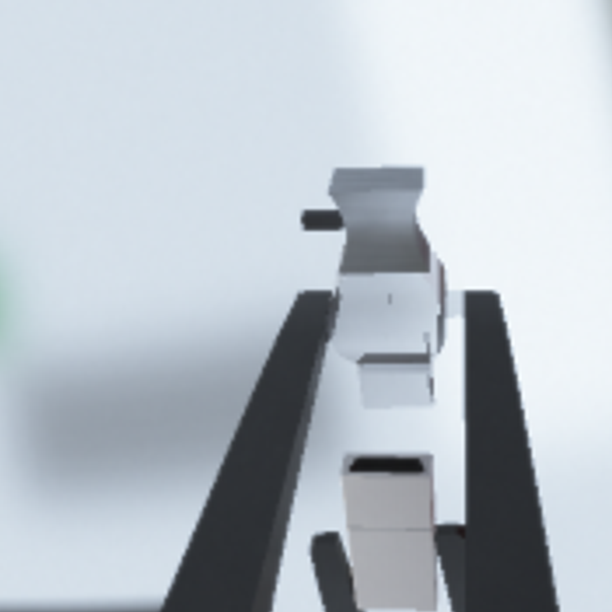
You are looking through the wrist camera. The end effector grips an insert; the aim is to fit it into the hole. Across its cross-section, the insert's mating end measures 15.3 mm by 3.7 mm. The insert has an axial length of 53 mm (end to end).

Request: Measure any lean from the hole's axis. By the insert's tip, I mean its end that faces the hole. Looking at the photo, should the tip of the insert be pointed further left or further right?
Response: It should be pointed further left.
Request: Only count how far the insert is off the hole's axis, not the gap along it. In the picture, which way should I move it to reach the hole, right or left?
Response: left
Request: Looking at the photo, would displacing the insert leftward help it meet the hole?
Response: Yes
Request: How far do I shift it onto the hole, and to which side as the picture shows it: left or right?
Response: 3.5 mm to the left
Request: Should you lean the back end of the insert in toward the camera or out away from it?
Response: away
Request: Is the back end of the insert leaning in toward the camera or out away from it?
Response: toward
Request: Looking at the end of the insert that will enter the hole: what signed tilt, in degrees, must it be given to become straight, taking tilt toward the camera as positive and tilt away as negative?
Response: 3°
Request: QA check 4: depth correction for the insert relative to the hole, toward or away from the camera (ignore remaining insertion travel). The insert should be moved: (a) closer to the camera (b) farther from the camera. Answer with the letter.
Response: b
